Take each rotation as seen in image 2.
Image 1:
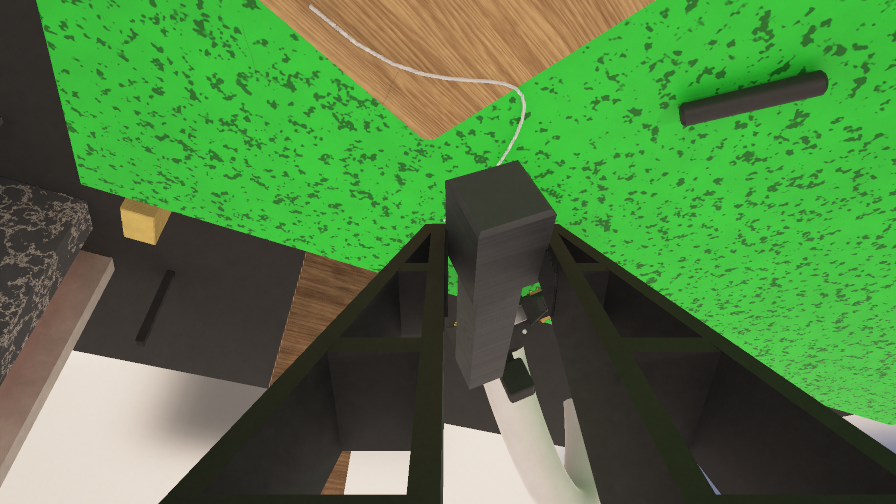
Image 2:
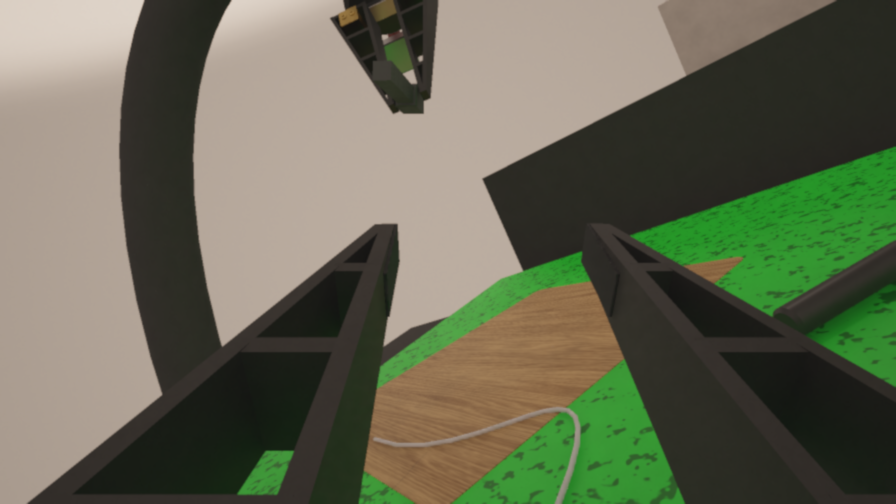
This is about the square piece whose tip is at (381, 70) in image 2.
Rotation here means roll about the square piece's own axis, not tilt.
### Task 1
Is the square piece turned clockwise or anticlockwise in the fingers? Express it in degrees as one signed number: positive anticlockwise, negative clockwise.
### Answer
-22
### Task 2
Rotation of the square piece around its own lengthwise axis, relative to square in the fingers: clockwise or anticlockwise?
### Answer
Clockwise
